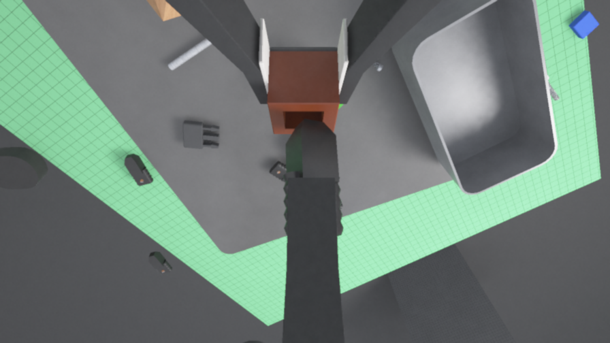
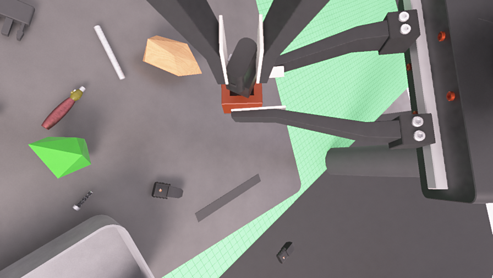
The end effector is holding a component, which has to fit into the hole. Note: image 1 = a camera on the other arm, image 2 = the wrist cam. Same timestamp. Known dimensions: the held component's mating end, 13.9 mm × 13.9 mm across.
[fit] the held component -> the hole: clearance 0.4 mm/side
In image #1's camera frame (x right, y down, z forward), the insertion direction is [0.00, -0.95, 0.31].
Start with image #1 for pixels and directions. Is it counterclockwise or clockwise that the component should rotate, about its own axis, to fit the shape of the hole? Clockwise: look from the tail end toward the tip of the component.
counterclockwise
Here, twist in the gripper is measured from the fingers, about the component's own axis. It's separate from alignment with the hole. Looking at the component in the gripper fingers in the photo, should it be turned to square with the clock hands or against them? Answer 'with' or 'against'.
against
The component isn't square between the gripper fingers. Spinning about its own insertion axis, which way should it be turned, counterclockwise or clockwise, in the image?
counterclockwise
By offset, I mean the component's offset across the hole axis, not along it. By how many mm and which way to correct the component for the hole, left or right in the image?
2.2 mm left
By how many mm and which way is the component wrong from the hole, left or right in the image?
2.2 mm right
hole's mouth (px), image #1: (303,120)
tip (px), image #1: (309,125)
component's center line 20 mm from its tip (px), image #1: (311,175)
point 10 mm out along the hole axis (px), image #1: (303,145)
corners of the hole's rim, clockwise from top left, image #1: (282,111), (324,111), (322,129), (285,129)
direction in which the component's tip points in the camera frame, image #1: [-0.04, -0.95, 0.31]
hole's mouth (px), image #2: (241,84)
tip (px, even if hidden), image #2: (242,86)
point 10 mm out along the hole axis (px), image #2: (241,77)
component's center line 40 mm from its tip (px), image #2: (241,58)
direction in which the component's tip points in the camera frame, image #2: [0.00, 0.12, 0.99]
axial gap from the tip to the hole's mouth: 2.1 mm
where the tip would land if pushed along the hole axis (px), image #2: (242,87)
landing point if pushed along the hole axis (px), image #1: (309,120)
